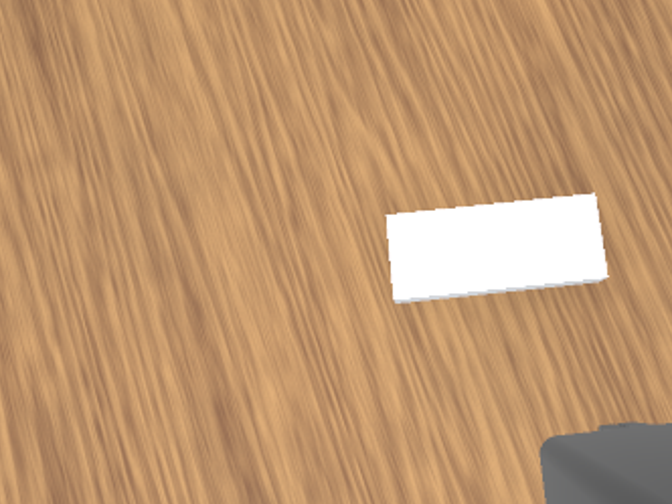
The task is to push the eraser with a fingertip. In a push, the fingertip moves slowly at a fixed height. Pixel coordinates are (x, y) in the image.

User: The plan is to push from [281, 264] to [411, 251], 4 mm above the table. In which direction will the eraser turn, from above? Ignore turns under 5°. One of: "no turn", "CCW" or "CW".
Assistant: no turn
